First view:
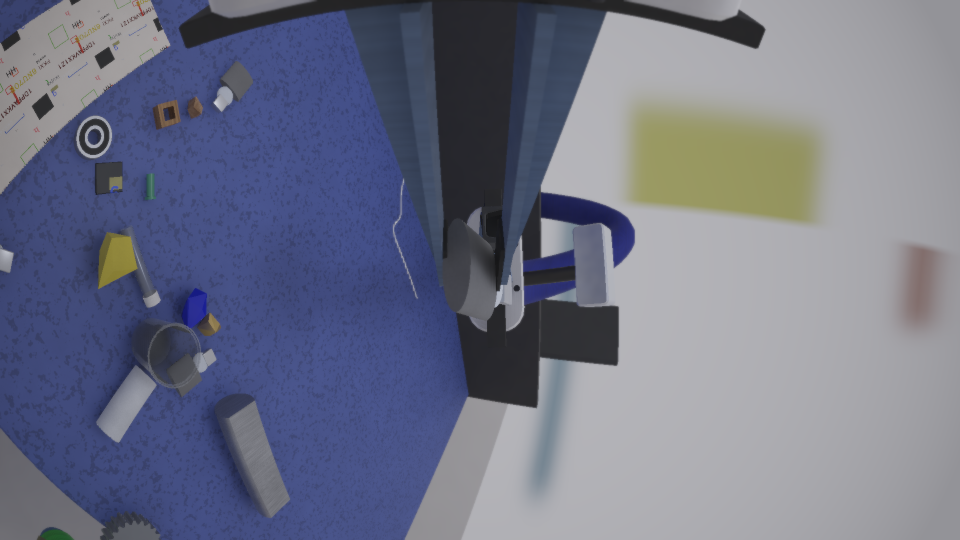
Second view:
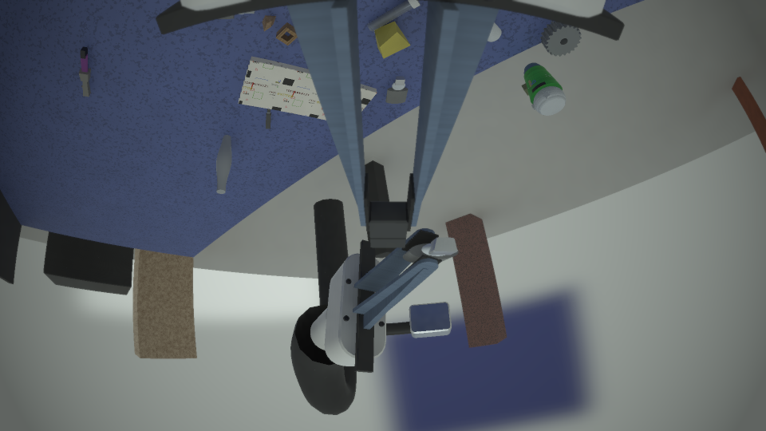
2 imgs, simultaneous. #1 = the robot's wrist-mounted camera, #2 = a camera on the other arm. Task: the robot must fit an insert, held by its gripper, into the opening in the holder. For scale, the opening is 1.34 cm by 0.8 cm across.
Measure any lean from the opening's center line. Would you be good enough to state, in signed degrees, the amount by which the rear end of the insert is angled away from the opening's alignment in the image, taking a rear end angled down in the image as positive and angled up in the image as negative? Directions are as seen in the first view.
-4.9°
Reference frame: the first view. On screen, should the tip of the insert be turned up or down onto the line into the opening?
up
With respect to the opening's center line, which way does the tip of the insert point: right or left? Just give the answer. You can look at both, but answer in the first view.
right
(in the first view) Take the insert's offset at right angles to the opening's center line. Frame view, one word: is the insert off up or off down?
down
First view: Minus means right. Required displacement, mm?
3 mm
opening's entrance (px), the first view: [495, 224]
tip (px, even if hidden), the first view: [503, 291]
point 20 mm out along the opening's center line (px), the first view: [494, 210]
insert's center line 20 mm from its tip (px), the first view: [487, 281]
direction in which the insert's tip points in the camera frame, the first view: [0.35, 0.22, 0.91]
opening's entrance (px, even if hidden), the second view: [387, 237]
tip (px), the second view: [445, 244]
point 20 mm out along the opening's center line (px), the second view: [387, 255]
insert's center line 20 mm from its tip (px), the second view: [435, 250]
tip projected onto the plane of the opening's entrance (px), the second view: [446, 242]
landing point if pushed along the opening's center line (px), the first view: [503, 291]
